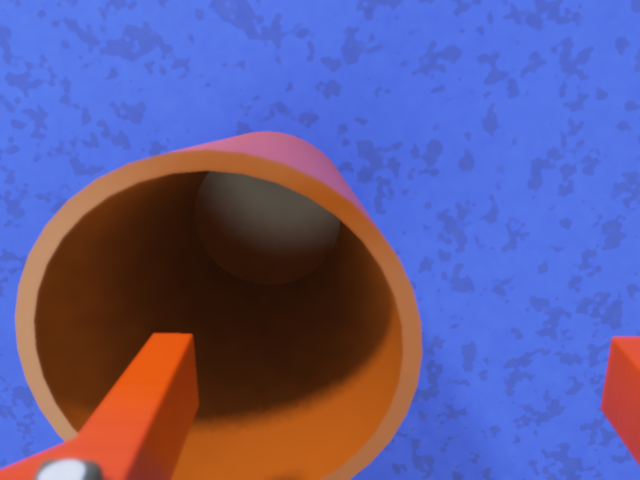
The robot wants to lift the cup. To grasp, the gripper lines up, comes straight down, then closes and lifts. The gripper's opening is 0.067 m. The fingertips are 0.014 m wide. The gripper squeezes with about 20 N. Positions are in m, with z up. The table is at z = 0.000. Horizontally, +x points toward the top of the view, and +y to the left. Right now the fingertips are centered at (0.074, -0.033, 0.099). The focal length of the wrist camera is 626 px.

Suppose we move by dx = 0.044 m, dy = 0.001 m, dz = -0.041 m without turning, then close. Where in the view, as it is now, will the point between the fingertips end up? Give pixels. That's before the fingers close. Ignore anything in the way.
(386, 79)

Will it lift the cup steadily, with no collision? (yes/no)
no
